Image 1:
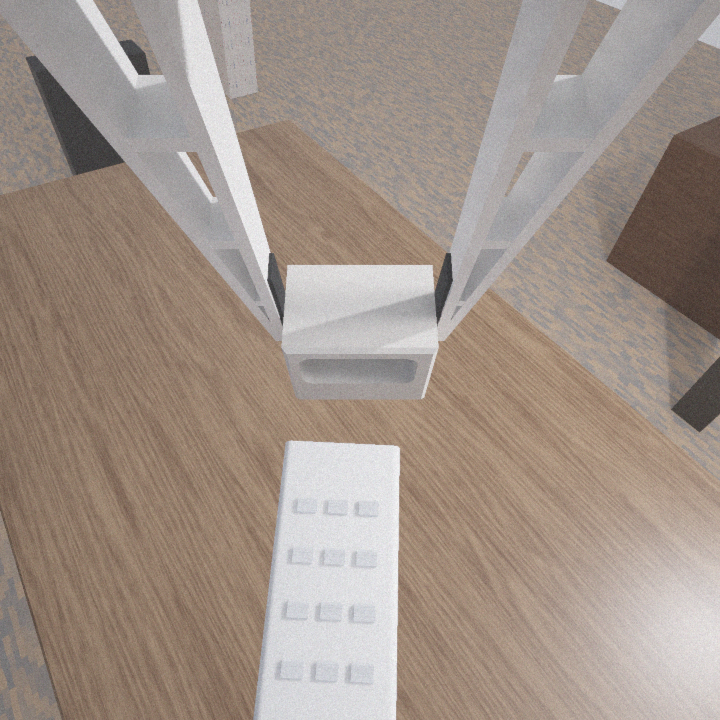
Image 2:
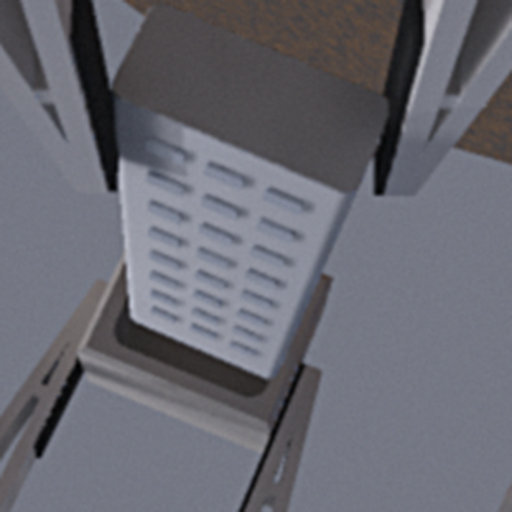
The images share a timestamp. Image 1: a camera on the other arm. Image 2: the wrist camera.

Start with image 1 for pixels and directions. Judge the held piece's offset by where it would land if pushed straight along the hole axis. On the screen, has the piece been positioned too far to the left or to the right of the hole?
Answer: It has been positioned too far to the left.
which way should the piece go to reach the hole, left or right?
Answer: right
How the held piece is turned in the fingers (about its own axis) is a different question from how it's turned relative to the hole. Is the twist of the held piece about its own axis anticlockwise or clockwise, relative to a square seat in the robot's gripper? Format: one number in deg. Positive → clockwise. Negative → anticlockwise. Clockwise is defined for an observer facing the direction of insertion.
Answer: 23
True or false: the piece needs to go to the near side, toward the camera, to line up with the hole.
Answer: False
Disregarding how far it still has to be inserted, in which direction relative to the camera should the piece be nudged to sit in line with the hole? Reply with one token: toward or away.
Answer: away
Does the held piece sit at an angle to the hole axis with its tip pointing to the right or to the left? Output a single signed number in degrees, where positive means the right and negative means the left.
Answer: 3
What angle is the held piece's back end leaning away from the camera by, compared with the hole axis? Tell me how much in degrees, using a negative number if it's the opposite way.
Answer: -1
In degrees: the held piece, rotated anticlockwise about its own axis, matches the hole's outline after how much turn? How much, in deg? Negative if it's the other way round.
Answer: 0
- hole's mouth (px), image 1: x=358, y=371
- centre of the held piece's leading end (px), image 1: x=342, y=450
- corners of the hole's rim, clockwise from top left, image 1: x=297, y=359, x=419, y=359, x=413, y=383, x=303, y=383
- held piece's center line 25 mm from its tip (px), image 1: x=336, y=543
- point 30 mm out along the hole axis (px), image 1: x=358, y=468
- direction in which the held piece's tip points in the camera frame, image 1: [0.05, -0.89, 0.46]
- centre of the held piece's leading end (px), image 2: x=214, y=319
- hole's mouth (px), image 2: x=199, y=334
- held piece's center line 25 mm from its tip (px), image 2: x=220, y=286
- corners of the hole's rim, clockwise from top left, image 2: x=141, y=267, x=291, y=329, x=260, y=403, x=107, y=340
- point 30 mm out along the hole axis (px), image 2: x=198, y=294
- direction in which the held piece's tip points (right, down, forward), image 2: [-0.07, 0.28, 0.96]
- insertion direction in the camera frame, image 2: [-0.03, 0.31, 0.95]
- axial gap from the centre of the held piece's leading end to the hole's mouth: 25 mm
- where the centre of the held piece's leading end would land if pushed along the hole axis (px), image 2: x=214, y=350
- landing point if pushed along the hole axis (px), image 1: x=344, y=369
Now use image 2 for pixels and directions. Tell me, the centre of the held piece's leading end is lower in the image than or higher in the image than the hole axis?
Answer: lower
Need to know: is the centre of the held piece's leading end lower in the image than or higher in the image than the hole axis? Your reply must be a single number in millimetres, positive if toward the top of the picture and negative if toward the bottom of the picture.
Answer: -3
